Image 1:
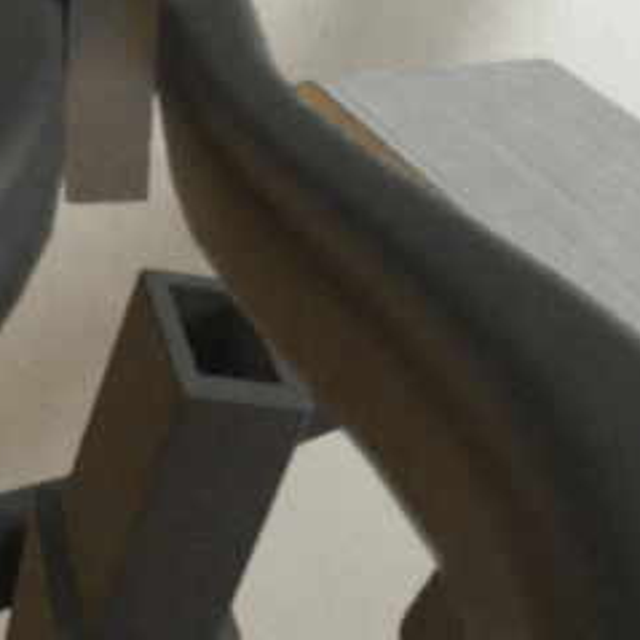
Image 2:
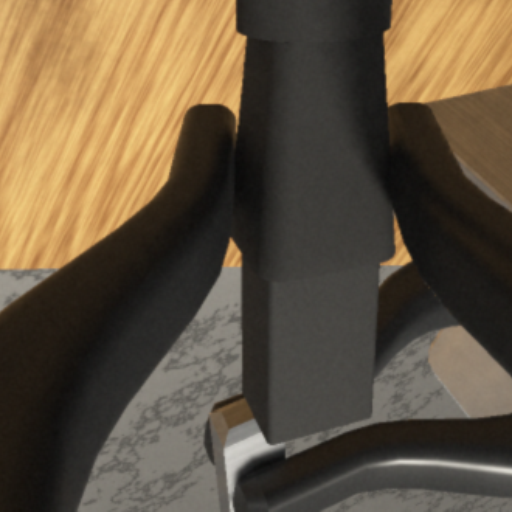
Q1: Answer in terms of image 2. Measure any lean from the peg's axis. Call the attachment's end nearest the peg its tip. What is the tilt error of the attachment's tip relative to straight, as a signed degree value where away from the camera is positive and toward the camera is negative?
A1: -17°
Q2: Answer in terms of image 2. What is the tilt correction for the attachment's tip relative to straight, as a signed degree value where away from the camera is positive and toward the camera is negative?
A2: +17°
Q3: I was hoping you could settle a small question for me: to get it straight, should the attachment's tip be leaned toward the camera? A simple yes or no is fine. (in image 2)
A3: No
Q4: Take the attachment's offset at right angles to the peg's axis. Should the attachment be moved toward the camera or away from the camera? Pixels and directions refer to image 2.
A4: away from the camera
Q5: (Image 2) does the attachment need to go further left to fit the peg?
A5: yes
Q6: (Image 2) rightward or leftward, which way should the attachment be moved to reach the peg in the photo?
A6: leftward
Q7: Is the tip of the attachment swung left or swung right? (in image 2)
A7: It's swung left.
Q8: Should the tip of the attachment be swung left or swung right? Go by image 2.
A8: It should be swung right.
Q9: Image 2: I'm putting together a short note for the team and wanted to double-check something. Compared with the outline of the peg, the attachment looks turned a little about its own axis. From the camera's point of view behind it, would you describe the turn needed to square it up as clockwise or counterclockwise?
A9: Counterclockwise
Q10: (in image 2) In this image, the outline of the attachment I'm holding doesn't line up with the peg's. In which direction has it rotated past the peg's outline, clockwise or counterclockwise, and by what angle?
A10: Clockwise, 4°.
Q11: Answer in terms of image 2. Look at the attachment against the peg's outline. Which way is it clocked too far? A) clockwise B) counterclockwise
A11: A
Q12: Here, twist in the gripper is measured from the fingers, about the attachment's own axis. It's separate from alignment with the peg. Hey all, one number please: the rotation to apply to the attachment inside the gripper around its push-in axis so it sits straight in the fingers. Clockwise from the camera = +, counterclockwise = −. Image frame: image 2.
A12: 21°
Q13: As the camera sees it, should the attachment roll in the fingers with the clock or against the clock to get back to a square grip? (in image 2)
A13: with the clock
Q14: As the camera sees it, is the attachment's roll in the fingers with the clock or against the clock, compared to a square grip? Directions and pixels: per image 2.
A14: against the clock
